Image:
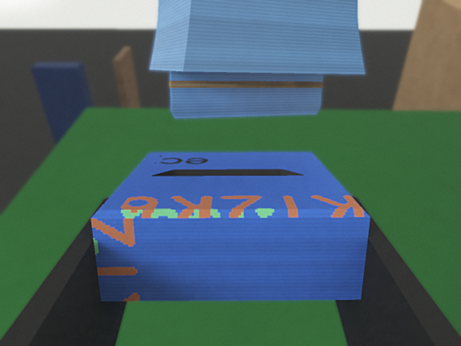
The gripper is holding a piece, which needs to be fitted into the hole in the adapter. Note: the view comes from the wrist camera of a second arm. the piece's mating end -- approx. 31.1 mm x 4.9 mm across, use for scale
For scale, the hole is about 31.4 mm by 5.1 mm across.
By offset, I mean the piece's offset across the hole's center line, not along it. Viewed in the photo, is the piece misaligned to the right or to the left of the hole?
Right
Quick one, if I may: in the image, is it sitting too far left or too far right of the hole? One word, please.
right
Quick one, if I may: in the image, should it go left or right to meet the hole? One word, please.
left
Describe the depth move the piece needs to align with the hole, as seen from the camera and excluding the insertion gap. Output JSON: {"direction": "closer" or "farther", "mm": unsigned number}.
{"direction": "farther", "mm": 2}
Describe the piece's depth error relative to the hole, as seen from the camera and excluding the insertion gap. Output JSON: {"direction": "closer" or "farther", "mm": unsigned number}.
{"direction": "closer", "mm": 2}
